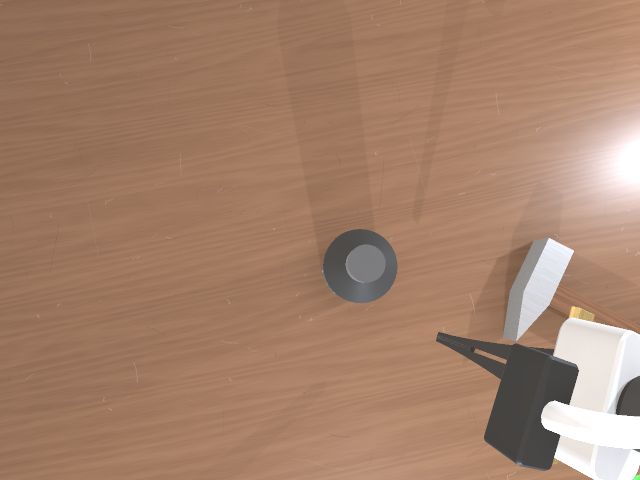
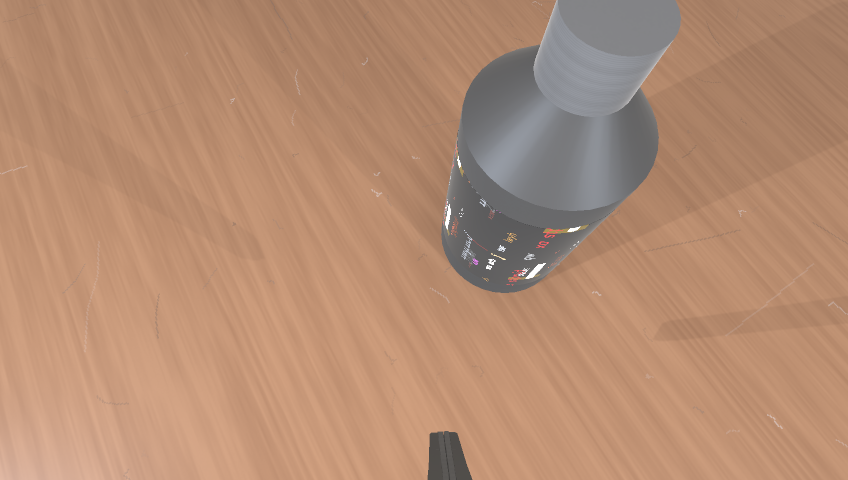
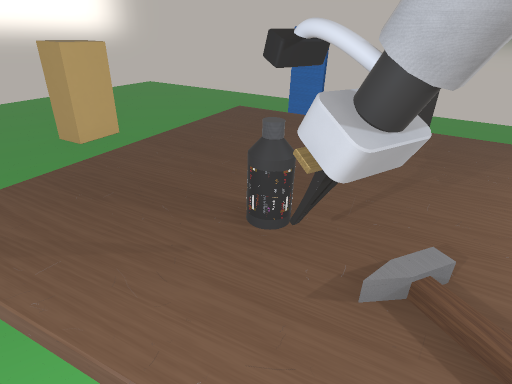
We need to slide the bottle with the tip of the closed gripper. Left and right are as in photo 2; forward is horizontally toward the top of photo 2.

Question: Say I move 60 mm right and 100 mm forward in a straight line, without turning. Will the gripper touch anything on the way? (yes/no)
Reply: yes
